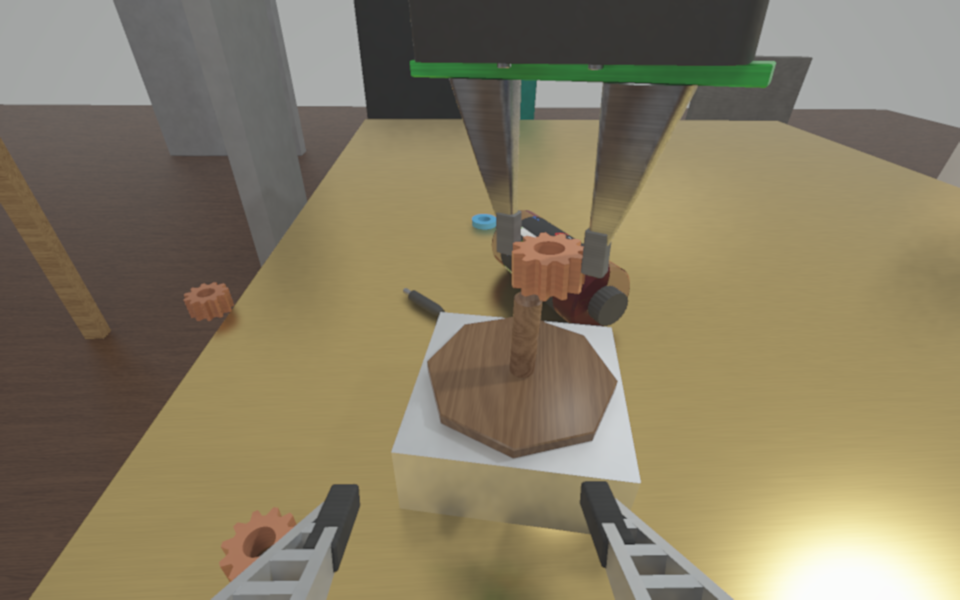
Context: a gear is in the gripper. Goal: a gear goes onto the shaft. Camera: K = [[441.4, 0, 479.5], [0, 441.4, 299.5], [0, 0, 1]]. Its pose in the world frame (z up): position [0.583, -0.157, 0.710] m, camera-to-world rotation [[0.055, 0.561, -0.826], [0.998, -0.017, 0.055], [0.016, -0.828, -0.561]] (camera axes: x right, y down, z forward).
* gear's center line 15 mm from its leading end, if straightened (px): (550,252)
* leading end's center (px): (547,281)
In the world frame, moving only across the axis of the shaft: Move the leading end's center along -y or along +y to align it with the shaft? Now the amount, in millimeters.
-y, 7 mm
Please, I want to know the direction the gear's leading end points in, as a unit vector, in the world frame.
[0.03, 0.05, -1.00]
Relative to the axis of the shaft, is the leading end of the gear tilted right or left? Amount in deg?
right, 3°
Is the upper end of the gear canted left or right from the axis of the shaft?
left
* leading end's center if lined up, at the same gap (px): (530,276)
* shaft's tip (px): (528,295)
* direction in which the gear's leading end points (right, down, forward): [0.04, 0.84, 0.53]
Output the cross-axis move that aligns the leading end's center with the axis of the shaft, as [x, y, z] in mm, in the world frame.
[-5.1, -7.1, 0.0]
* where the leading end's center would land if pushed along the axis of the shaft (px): (545,301)
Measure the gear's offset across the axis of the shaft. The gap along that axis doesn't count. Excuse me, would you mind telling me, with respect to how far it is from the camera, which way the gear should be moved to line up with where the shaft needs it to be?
Farther from the camera
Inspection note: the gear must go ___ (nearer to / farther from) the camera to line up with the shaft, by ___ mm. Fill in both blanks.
Farther from, 3 mm
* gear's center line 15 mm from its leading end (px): (548,252)
